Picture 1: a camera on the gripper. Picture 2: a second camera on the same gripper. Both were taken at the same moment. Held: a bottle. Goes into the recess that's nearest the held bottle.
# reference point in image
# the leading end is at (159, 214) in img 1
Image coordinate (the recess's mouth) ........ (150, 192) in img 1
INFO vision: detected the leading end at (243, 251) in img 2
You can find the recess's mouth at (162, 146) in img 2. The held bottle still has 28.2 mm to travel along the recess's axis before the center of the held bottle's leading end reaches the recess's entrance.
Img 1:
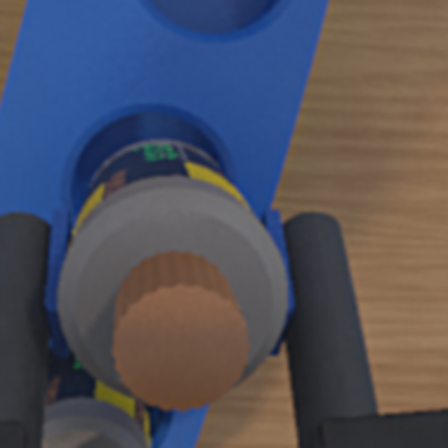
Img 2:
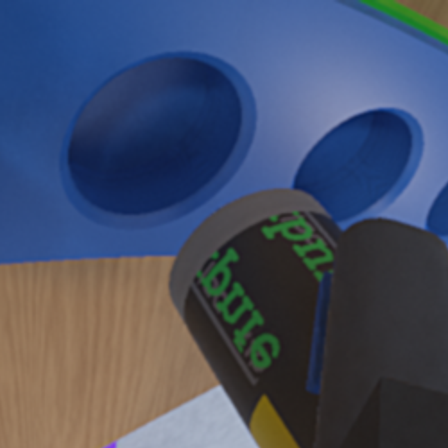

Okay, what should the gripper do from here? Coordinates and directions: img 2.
It's lined up and straight, so guide it straight in.

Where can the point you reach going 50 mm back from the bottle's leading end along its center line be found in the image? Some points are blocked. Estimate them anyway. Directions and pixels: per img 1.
(176, 315)

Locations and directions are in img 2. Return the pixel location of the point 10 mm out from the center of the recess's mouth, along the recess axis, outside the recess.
(184, 178)

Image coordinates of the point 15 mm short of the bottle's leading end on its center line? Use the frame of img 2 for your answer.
(296, 324)

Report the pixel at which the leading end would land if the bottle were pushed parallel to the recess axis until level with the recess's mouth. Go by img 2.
(170, 150)

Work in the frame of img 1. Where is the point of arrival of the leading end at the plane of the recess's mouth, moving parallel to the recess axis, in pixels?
(154, 184)

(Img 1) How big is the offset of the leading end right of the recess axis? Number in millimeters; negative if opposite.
+1.0

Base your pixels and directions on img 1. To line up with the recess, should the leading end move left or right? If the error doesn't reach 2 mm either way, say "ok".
ok
